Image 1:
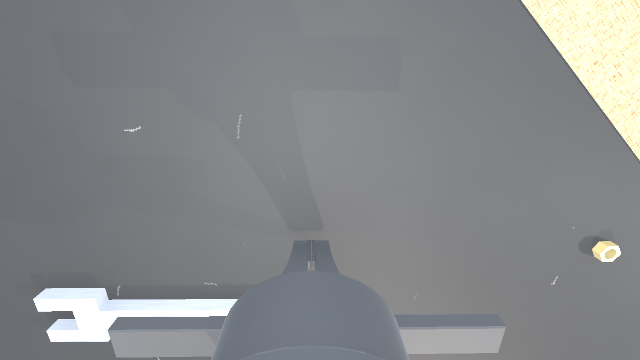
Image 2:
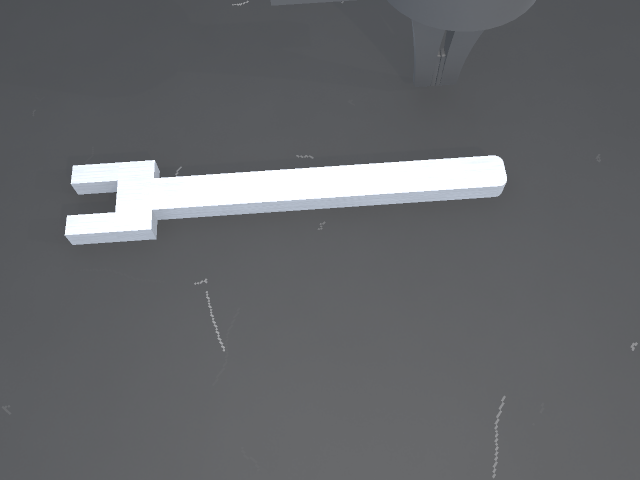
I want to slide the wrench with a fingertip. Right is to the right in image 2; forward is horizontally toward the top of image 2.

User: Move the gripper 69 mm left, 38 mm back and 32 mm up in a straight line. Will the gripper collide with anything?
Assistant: No.
